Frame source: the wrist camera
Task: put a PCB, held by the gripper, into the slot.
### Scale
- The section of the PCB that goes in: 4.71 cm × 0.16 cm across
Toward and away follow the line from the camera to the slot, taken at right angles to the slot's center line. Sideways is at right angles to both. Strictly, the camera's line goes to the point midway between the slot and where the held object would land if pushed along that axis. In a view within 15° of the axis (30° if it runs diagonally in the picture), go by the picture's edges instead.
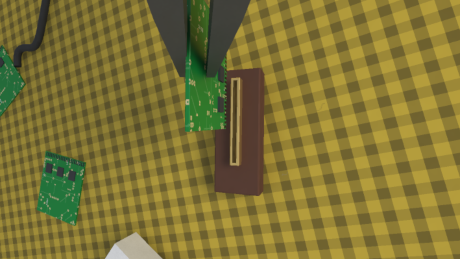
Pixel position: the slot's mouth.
[234, 121]

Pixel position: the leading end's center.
[225, 82]

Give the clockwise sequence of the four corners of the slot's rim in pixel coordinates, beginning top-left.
[233, 80], [237, 80], [236, 163], [232, 162]

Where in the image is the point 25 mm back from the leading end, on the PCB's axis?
[212, 73]

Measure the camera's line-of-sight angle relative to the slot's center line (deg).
14

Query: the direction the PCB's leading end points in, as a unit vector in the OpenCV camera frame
[0.33, -0.03, 0.94]

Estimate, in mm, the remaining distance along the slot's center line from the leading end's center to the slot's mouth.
Hard to tell from nearly end-on: probably 9 to 26 mm. A look from the side would settle it.

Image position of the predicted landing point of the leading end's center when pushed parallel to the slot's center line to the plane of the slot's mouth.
[235, 89]

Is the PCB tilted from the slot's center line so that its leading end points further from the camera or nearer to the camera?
further

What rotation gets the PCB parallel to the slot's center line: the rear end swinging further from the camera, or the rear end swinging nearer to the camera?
further

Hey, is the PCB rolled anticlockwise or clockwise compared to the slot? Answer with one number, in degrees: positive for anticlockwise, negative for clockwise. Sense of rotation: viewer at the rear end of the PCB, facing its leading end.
-1
